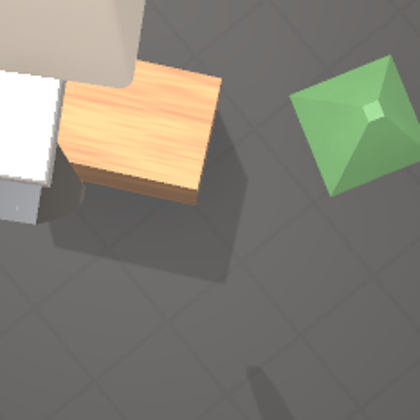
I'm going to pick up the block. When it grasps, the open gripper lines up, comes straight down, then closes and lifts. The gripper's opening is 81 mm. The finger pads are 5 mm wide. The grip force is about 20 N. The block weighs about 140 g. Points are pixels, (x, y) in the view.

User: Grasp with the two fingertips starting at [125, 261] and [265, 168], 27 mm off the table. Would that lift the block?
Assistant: No.
